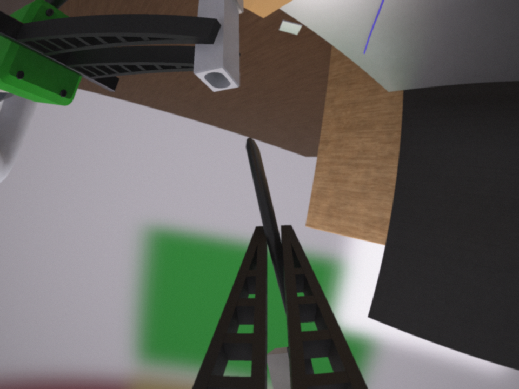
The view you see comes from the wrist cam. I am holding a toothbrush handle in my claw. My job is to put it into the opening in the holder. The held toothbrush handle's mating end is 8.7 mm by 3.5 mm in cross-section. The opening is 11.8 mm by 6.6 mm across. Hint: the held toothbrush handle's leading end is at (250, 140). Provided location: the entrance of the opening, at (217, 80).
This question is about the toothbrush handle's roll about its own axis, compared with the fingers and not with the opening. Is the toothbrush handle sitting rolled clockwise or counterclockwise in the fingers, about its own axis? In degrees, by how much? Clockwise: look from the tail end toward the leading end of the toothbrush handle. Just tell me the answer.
23° counterclockwise
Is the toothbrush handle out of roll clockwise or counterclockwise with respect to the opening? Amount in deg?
8° counterclockwise
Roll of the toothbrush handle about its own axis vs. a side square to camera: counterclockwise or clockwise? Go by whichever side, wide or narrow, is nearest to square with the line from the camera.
counterclockwise
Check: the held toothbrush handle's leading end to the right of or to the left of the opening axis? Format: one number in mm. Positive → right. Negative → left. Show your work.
Leading end at (250, 140), opening at (217, 80)
Gap along the axis ≈ 12.3 mm
Pushed straight in, it lands at (249, 113)
Its miss has a component of 31.2 px right
Scale that way ≈ 2.64 px/mm
Offset = 31.2 / 2.64 = 11.8 mm
So: 11.8
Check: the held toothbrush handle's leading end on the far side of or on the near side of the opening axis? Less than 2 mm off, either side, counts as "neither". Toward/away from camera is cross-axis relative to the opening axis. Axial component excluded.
far side
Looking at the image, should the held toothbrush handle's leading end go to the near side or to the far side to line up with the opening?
near side
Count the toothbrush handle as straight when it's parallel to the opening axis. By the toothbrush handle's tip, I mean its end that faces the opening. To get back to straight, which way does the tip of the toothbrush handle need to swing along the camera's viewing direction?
Toward the camera
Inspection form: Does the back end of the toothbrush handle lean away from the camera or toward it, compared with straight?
The back end leans 14° toward the camera.
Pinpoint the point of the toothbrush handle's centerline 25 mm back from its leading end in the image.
(263, 195)
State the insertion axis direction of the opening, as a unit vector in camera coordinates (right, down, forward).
[-0.04, -1.00, 0.09]
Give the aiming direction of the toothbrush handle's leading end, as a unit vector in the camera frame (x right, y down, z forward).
[-0.21, -0.92, 0.32]
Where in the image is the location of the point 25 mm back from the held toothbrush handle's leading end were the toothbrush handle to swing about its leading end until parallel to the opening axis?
(253, 199)
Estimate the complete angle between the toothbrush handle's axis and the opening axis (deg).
17
